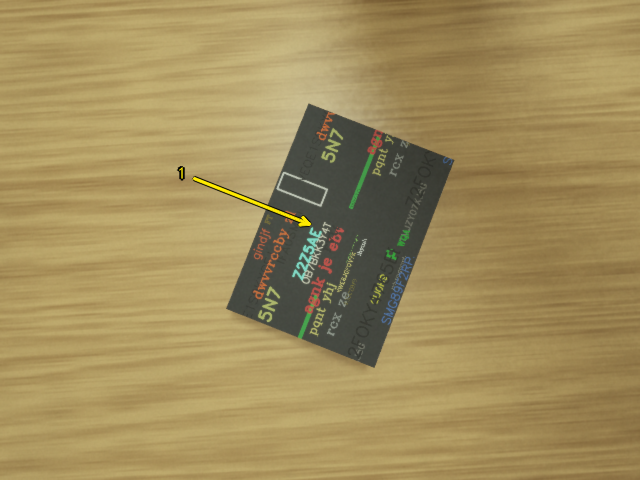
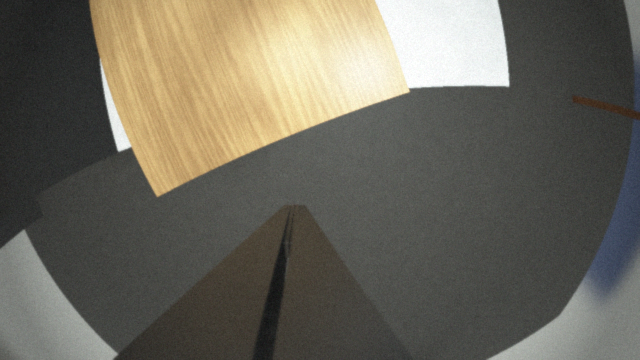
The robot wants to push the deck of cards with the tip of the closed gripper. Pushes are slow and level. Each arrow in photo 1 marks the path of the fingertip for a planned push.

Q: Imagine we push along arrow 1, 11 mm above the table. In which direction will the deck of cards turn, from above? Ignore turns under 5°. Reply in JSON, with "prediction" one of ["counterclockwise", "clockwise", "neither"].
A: {"prediction": "neither"}
